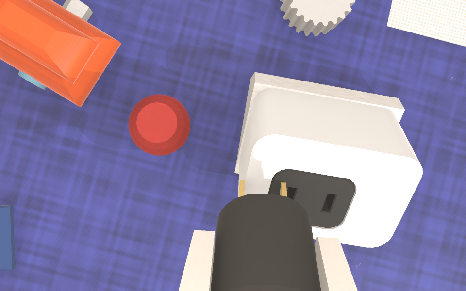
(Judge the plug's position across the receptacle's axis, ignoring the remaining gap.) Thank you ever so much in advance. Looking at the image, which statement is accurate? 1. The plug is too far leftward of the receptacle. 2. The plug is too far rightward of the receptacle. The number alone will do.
1

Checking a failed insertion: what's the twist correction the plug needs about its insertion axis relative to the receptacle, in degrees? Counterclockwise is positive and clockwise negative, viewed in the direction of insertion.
-8°

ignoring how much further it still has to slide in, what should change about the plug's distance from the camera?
make it farther
